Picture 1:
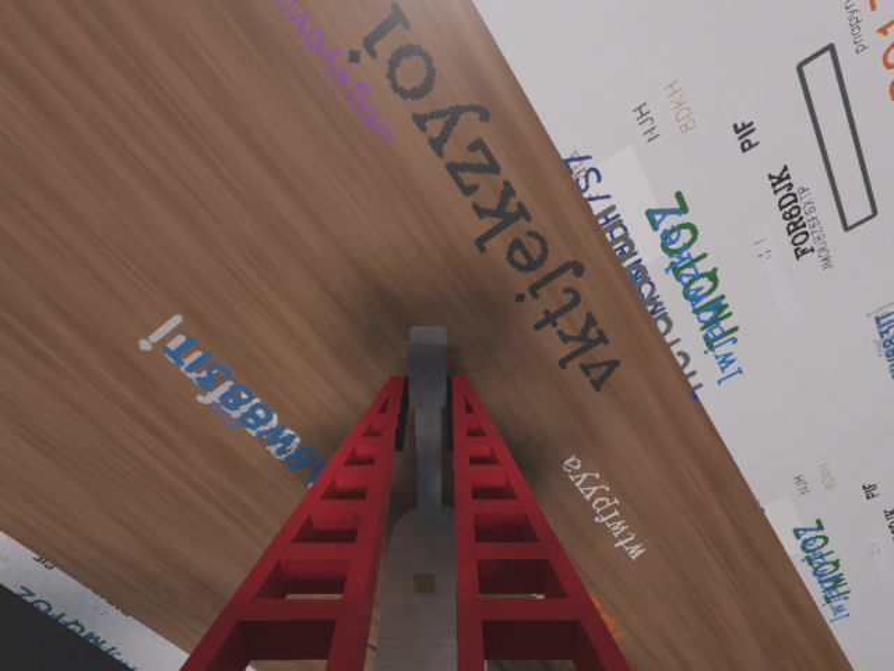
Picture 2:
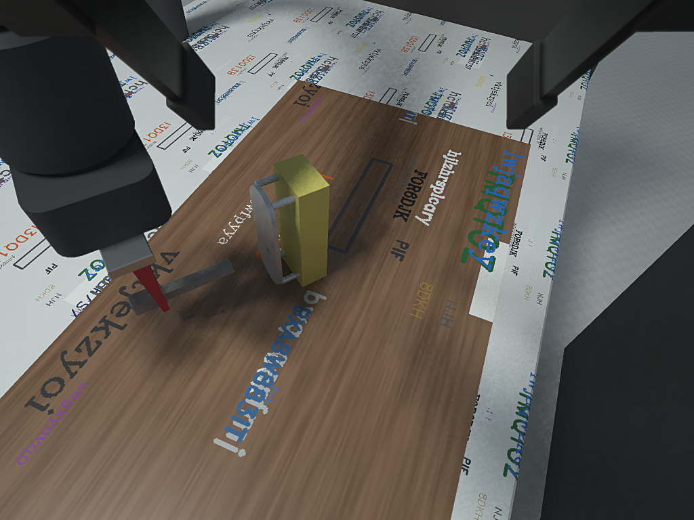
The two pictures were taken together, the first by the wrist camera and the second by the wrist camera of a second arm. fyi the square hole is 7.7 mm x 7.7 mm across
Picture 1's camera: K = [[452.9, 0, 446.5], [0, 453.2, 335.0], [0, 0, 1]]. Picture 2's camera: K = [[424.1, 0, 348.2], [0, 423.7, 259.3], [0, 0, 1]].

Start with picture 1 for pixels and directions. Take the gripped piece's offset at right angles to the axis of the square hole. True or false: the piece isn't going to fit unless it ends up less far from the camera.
True
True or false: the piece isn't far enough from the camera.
False
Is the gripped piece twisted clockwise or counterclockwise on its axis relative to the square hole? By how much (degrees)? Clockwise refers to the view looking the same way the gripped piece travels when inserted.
0°
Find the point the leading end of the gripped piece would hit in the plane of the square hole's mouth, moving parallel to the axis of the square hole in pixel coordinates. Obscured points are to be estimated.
(431, 575)
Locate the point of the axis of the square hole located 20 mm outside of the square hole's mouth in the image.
(423, 543)
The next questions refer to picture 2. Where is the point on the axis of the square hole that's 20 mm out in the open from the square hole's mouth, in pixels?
(243, 260)
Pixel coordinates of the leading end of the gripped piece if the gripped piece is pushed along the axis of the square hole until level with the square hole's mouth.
(267, 250)
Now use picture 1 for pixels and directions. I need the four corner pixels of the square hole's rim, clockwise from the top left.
(414, 573), (435, 573), (434, 593), (413, 593)
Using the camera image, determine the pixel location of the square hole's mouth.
(424, 583)
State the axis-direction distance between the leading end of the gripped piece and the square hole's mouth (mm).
28.1
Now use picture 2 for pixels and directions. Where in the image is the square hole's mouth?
(268, 250)
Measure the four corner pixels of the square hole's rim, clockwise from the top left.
(265, 243), (270, 250), (270, 257), (266, 250)
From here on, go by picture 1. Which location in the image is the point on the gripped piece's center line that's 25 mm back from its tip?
(429, 461)
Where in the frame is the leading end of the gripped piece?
(430, 518)
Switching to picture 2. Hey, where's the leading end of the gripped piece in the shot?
(231, 265)
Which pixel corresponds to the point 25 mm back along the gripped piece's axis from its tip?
(198, 279)
